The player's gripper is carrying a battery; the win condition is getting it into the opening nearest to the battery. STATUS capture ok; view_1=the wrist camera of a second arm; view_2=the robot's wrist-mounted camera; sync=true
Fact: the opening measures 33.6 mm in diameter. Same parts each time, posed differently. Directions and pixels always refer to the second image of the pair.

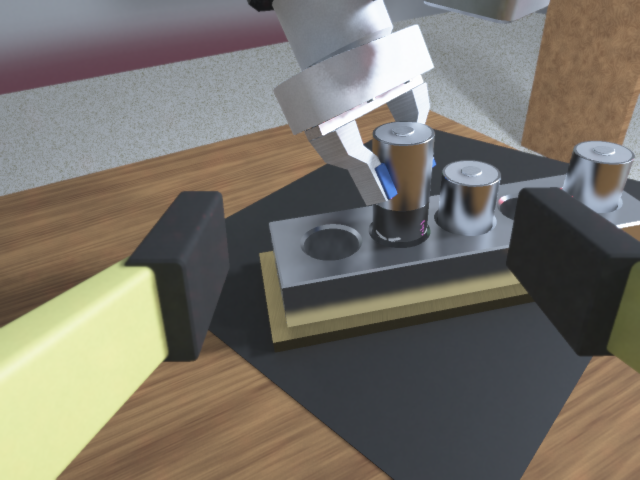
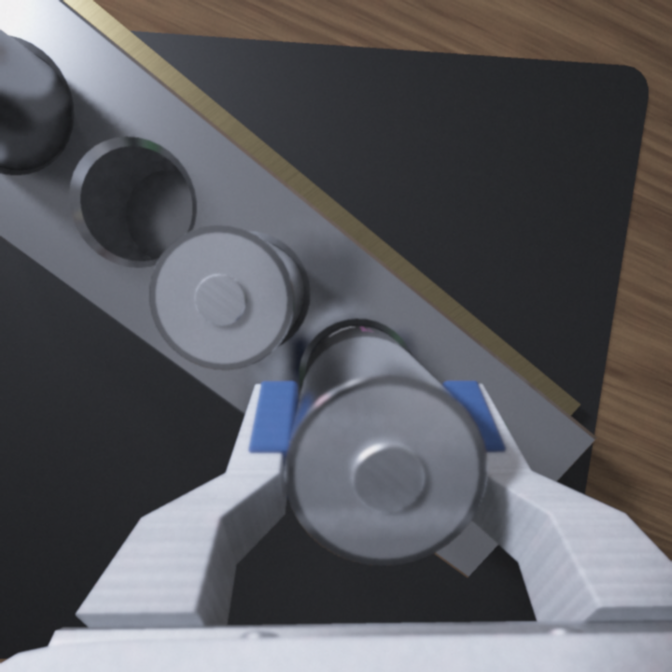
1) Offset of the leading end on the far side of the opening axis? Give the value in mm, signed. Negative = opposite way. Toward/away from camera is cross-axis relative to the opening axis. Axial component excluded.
-0.1

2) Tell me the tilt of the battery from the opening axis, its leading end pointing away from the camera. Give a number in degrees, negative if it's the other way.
0
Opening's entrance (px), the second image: [357, 376]
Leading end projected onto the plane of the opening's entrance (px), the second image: [357, 376]

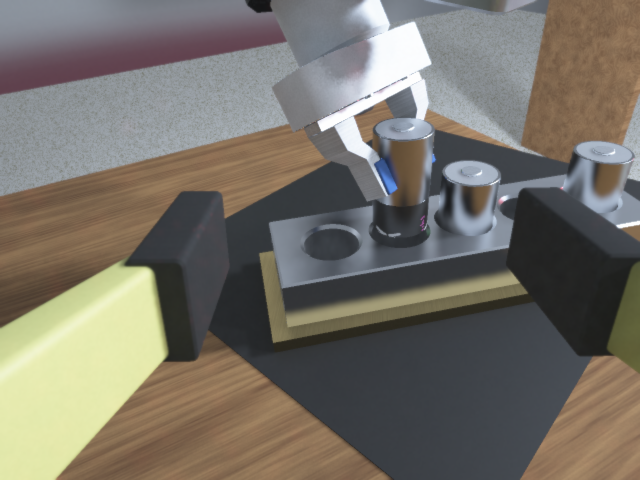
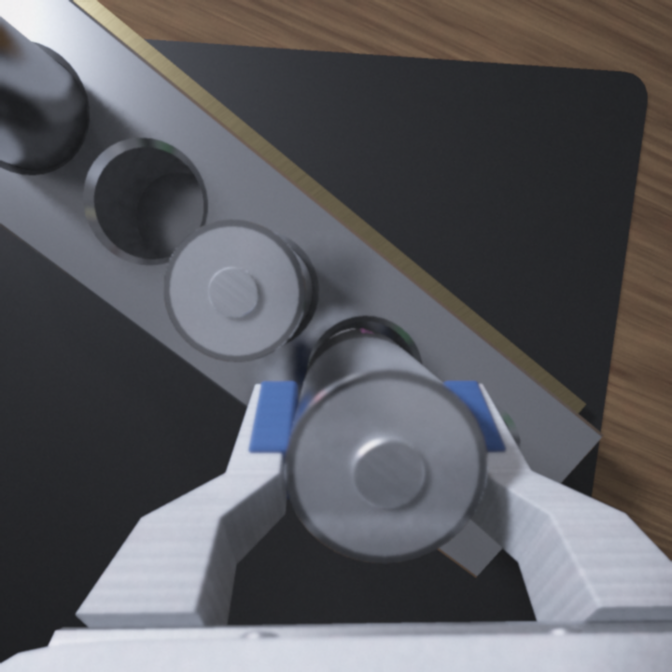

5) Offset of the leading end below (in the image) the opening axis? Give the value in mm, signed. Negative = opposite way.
+1.5

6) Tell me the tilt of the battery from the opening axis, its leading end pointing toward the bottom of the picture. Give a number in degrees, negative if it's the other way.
0
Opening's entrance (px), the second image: [365, 373]
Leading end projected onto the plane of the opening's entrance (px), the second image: [357, 377]

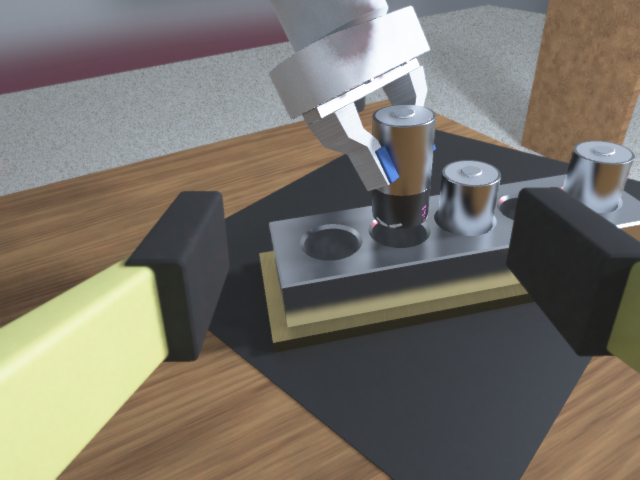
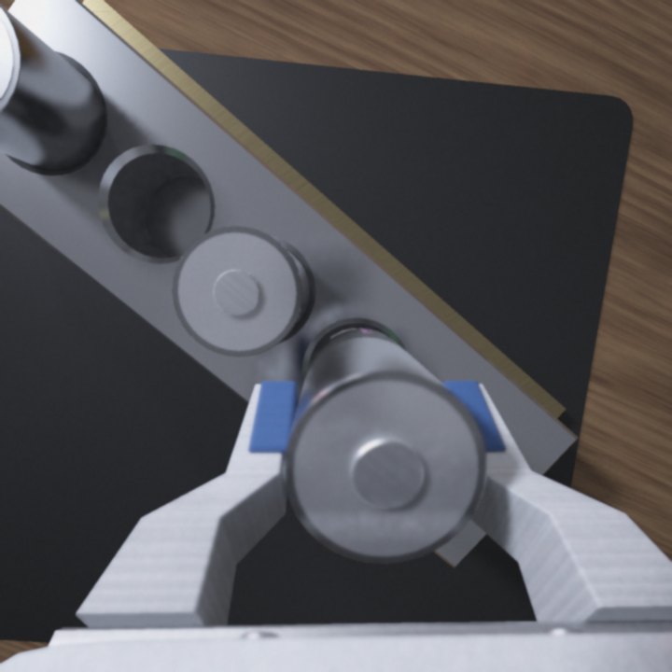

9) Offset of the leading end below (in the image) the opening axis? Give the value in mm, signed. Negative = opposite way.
0.0

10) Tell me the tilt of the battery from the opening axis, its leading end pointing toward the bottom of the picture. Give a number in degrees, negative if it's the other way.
0
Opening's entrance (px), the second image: [356, 372]
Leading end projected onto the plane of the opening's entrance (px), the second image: [356, 371]
